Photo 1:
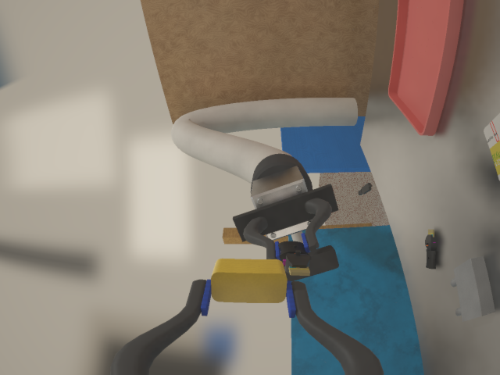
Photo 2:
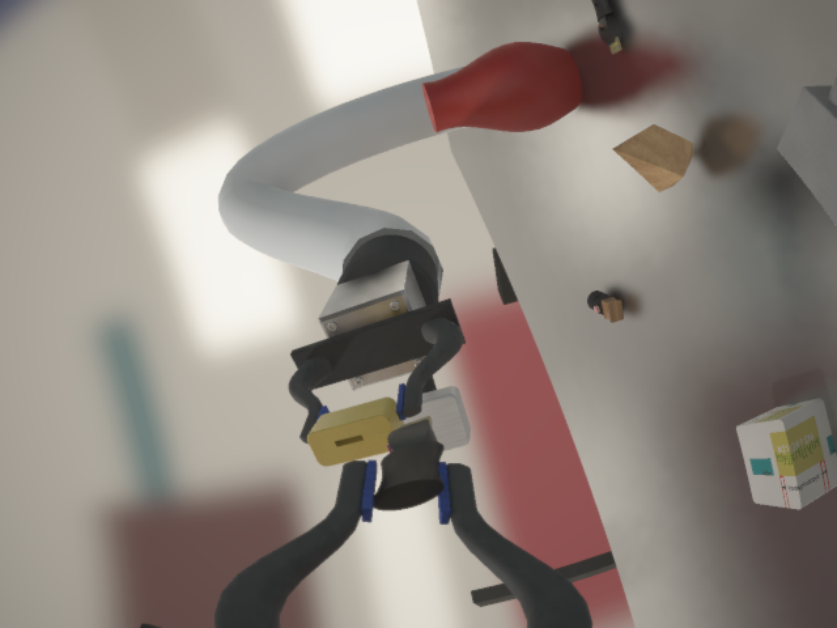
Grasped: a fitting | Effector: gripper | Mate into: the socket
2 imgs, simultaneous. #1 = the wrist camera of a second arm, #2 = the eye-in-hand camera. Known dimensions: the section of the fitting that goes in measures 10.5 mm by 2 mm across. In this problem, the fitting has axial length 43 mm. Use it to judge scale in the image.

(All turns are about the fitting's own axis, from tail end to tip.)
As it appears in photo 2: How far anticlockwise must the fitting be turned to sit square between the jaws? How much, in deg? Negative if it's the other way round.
-24
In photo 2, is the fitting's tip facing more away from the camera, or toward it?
Away
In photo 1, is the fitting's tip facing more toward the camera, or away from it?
Toward
